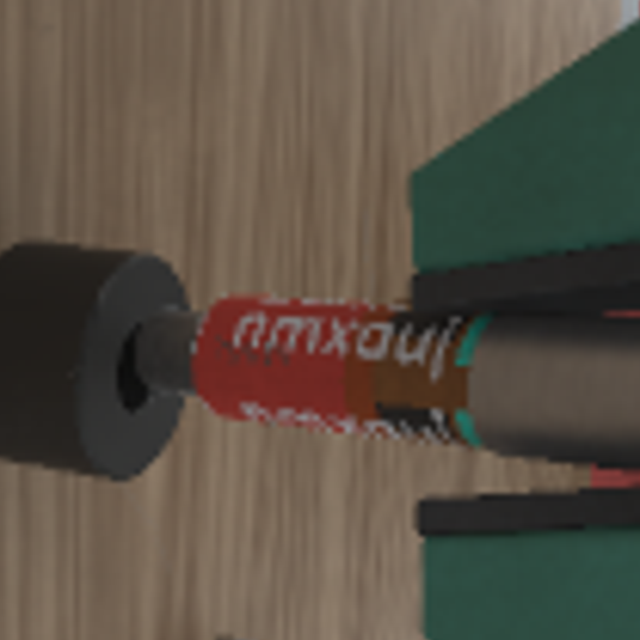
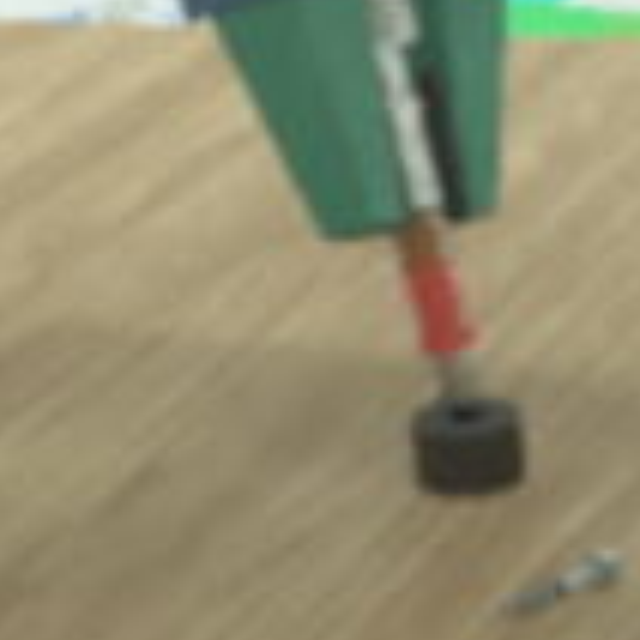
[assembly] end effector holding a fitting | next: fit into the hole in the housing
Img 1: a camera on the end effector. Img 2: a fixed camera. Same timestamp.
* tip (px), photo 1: (162, 350)
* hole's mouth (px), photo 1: (140, 368)
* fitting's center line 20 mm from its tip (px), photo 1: (377, 370)
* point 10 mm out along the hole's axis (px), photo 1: (259, 386)
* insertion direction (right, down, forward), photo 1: [-0.87, -0.15, 0.47]
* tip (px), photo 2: (461, 394)
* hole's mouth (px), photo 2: (465, 414)
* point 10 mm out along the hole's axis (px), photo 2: (461, 353)
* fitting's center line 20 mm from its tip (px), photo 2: (429, 271)
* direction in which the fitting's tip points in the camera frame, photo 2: [0.25, 0.96, 0.15]
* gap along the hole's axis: 3 mm
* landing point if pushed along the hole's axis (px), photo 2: (462, 409)
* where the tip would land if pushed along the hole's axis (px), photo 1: (132, 346)

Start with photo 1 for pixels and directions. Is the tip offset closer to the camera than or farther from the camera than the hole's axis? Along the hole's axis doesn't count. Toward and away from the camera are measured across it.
closer

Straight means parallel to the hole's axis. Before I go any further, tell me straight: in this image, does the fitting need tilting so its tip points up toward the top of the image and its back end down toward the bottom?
Yes

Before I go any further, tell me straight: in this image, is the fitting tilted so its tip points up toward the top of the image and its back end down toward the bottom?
No

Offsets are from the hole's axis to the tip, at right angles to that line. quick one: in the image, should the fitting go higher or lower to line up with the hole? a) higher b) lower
b

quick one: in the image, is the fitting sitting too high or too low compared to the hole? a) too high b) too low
a

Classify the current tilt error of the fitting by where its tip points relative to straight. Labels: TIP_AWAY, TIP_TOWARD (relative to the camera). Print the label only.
TIP_AWAY

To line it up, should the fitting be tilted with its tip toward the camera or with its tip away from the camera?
Tilt it 15° with its tip toward the camera.

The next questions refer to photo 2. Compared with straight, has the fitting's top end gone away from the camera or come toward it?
Away

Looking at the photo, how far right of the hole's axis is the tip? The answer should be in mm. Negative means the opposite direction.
0

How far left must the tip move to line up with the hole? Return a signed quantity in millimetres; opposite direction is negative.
0
